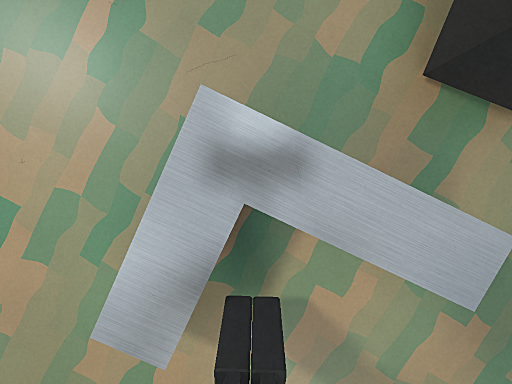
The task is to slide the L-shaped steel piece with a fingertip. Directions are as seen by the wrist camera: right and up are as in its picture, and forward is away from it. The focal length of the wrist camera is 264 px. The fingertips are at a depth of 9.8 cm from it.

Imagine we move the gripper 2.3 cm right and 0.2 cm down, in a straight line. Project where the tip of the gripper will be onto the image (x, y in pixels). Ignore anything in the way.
[315, 314]

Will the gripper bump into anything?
No.
